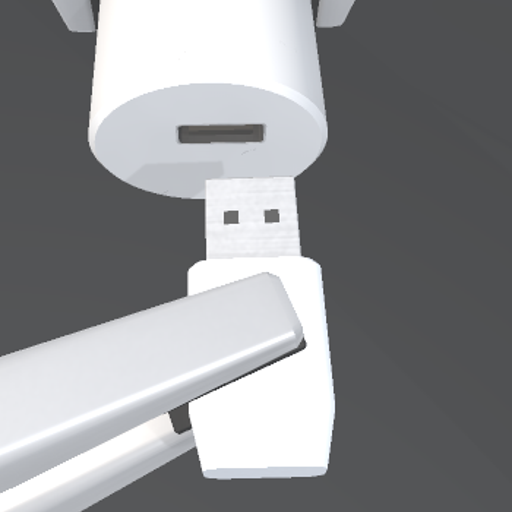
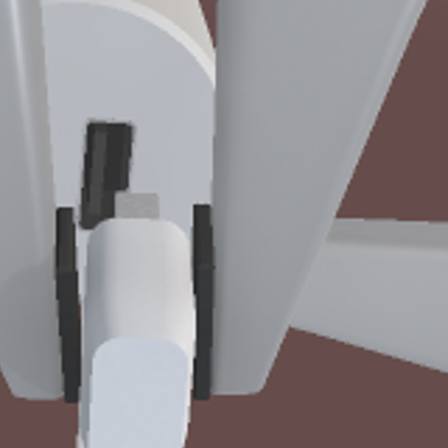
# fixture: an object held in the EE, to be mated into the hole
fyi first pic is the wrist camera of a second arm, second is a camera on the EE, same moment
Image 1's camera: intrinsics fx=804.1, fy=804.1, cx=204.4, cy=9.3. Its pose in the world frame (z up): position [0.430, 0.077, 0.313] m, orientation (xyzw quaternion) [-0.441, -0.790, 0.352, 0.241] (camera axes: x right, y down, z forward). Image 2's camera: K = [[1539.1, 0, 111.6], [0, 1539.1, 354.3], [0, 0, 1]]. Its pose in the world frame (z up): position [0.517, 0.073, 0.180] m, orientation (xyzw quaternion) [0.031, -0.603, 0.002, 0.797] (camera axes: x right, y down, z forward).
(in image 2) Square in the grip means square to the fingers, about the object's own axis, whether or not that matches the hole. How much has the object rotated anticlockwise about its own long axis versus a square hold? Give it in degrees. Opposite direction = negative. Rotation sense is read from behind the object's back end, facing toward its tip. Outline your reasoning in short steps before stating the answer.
Across its tip, its midline runs from (112, 244) to (155, 246)
Square in the fingers, that would run from (112, 245) to (155, 244)
So it's rolled about 4° clockwise
Answer: -4
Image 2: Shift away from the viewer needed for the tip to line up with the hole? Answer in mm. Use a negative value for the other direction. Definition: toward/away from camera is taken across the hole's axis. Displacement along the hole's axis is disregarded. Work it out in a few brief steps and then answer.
Image 2: tip at (134, 245), hole at (105, 177)
Image 1: tip at (249, 183), hole at (221, 133)
Let g be the gap along the axis, d the offset away from image 2's camera, and s the offset to the right in image 2
s ≈ 2.2 mm
In image 2 it looks 7.3 mm out along the axis: 0.37 g + 0.93 d - 0.02 s = 7.3
In image 1 it looks 6.8 mm out along the axis: 0.86 g - 0.09 d - 0.51 s = 6.8
Solving: g = 9.6 mm, d = 4.1 mm
Answer: -4.1
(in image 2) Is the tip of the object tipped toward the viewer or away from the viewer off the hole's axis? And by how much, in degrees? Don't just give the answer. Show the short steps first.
Tip at (134, 245)
30 mm back along its center line: (136, 383)
If it were straight, that would be at (151, 384)
The difference has a component of 2.5 px toward the viewer
At about 9.98 px/mm, that's 2.5 / 9.98 = 0.3 mm
Its back end leans asin(0.3 / 30) = 1° that way, so its tip points away from the viewer
Answer: 1° away
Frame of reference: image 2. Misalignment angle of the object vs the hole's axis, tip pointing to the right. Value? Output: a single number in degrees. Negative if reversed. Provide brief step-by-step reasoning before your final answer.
Tip at (134, 245)
30 mm back along its center line: (136, 383)
If it were straight, that would be at (151, 384)
The difference has a component of 14.1 px to the left
At about 11.44 px/mm, that's 14.1 / 11.44 = 1.2 mm
Its back end leans asin(1.2 / 30) = 2° that way, so its tip points to the right
Answer: 2
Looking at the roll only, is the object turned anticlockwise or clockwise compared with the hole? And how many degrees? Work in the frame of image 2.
2° anticlockwise
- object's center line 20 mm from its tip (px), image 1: (257, 336)
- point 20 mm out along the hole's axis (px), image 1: (225, 266)
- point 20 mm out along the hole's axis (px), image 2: (112, 252)
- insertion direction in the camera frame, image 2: [-0.04, -0.47, 0.88]
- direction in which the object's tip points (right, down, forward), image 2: [0.00, -0.47, 0.88]
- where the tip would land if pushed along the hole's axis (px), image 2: (129, 209)
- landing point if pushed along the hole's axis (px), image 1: (245, 122)
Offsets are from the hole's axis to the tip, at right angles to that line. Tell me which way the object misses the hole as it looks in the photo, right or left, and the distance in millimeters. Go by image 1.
Right, 3.7 millimeters
